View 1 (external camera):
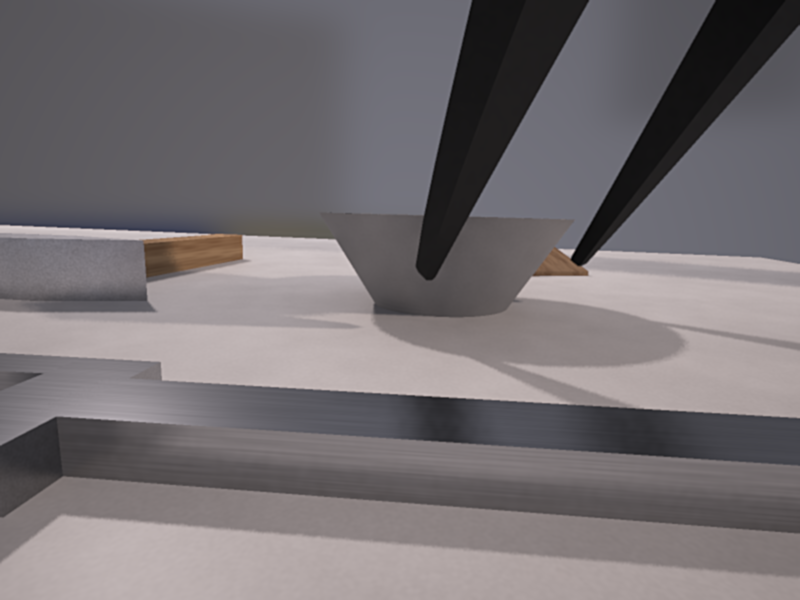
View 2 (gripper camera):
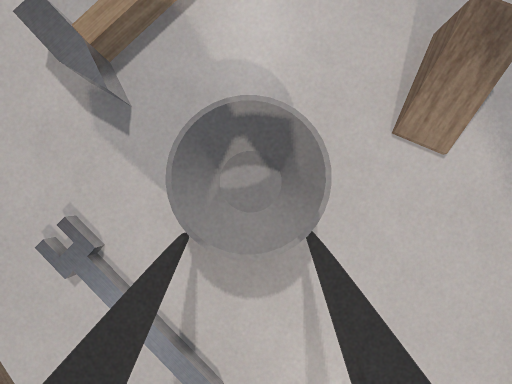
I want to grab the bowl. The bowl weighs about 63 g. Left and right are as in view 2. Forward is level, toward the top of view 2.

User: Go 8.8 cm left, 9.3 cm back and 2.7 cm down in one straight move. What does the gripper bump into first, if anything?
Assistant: The wrench
